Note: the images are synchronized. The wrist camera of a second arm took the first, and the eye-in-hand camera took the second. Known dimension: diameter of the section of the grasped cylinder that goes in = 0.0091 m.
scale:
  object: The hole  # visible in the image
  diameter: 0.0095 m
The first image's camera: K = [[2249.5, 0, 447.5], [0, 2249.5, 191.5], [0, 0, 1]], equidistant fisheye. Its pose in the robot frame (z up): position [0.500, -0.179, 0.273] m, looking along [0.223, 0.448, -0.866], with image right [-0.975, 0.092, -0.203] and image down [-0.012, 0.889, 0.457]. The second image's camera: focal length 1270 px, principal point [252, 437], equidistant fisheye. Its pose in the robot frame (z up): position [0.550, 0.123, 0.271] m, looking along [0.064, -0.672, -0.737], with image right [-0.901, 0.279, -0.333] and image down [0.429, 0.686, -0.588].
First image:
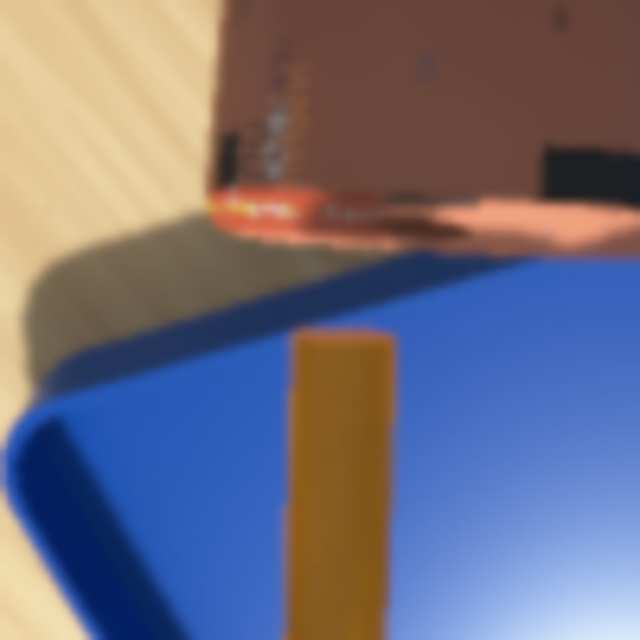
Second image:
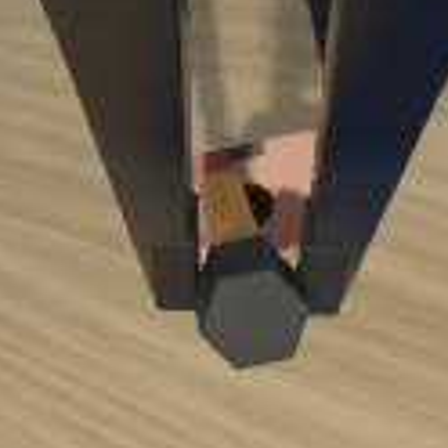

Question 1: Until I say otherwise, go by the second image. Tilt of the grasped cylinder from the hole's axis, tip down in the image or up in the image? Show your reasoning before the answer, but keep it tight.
Tip at [221, 192]
50 mm back along its center line: [239, 260]
If it were straight, that would be at [214, 181]
The difference has a component of 79.5 px down in the image
At about 6.06 px/mm, that's 79.5 / 6.06 = 13.1 mm
Its back end leans asin(13.1 / 50) = 15° that way, so its tip points up in the image
So: up

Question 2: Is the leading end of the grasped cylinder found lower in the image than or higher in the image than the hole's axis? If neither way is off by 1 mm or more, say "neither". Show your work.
Tip at [221, 192], hole at [252, 205]
Gap along the axis ≈ 10.4 mm
Pushed straight in, it lands at [222, 194]
Its miss has a component of 10.7 px up in the image
Scale that way ≈ 4.72 px/mm
Offset = 10.7 / 4.72 = 2.3 mm
So: higher

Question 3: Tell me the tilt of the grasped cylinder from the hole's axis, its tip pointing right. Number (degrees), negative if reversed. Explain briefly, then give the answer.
Tip at [221, 192]
50 mm back along its center line: [239, 260]
If it were straight, that would be at [214, 181]
The difference has a component of 25.0 px right
At about 6.09 px/mm, that's 25.0 / 6.09 = 4.1 mm
Its back end leans asin(4.1 / 50) = 5° that way, so its tip points left
So: -5

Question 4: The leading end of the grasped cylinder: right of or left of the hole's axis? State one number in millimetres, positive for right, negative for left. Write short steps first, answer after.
Tip at [221, 192], hole at [252, 205]
Gap along the axis ≈ 10.4 mm
Pushed straight in, it lands at [222, 194]
Its miss has a component of 30.1 px left
Scale that way ≈ 4.75 px/mm
Offset = 30.1 / 4.75 = 6.3 mm
So: -6.3
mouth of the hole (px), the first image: [418, 228]
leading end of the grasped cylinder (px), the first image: [344, 336]
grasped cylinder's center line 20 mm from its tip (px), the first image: [337, 565]
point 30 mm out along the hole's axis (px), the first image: [397, 572]
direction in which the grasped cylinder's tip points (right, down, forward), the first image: [0.04, -1.00, -0.07]
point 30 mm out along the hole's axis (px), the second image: [252, 200]
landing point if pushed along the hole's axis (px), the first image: [352, 216]

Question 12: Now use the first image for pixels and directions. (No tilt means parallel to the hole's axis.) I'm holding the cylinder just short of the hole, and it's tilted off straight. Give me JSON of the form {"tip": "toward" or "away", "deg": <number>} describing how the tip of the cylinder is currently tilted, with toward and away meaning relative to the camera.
{"tip": "toward", "deg": 16}

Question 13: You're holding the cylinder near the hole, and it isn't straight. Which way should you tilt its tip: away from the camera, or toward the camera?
away

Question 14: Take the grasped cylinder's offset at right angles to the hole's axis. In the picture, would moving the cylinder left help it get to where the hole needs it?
No

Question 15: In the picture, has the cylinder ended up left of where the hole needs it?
Yes
